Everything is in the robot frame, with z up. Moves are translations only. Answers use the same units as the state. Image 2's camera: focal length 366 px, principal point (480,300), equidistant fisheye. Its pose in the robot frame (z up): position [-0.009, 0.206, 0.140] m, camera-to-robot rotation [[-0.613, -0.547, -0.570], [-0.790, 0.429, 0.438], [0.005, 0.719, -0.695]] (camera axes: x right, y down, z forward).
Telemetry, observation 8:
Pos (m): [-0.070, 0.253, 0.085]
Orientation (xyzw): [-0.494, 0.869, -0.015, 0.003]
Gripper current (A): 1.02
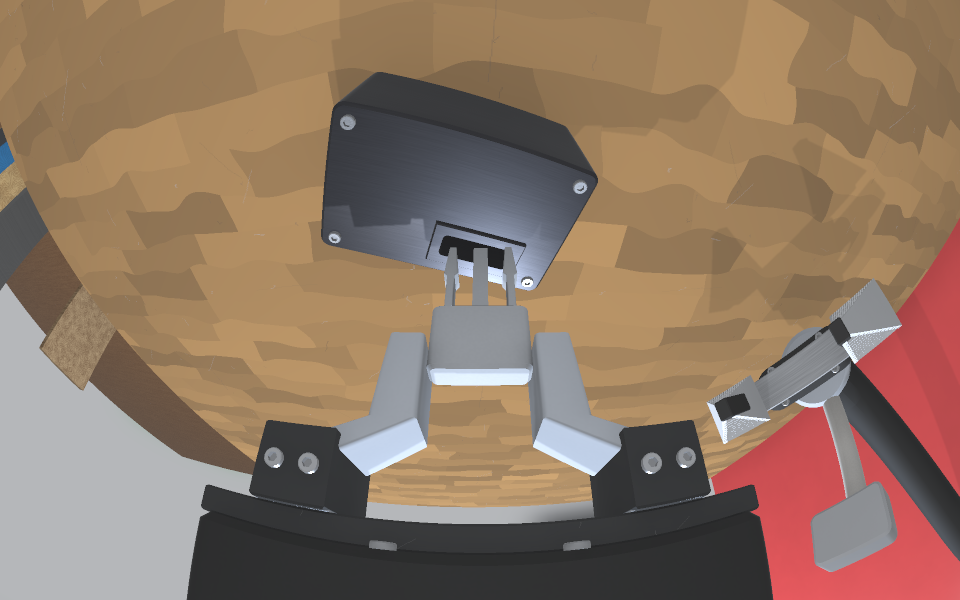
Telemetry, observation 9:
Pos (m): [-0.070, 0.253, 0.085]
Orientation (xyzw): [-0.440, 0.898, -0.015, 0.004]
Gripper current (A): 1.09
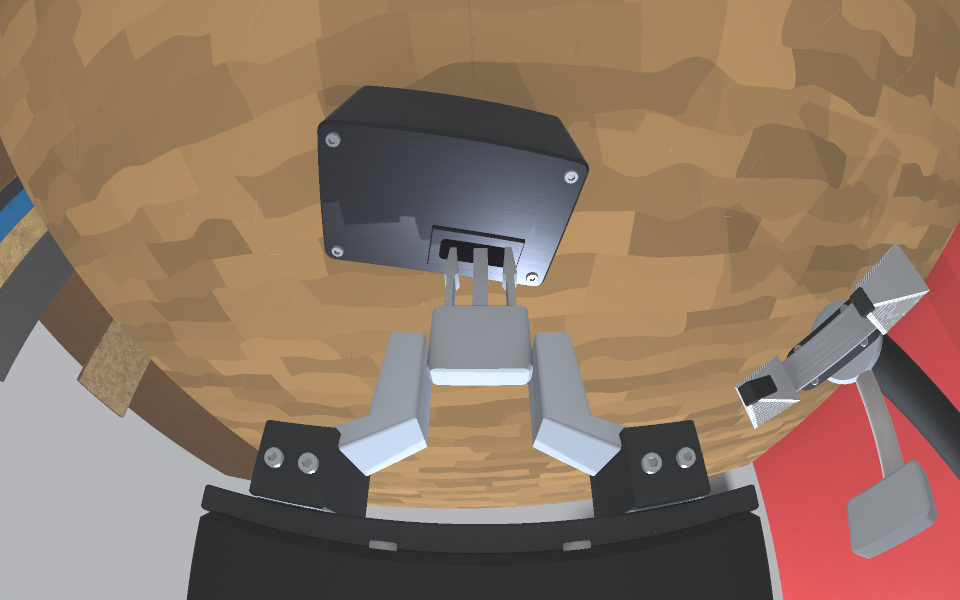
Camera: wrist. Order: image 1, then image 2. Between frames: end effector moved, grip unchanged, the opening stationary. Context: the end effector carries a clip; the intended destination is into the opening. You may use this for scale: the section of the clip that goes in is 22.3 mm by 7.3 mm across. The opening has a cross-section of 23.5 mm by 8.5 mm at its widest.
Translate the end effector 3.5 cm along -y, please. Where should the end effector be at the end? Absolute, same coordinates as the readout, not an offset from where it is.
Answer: [-0.070, 0.218, 0.085]
